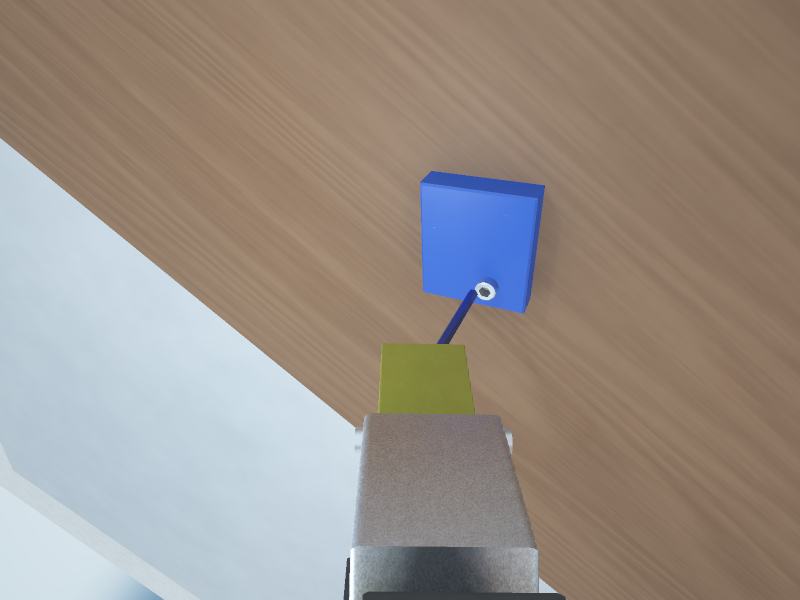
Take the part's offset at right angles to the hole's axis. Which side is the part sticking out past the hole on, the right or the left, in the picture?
left
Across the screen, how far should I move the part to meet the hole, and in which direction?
3.2 mm to the right
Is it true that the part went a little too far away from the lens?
Yes
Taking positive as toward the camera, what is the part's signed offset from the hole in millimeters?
-1.1 mm
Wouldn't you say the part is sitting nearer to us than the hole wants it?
No
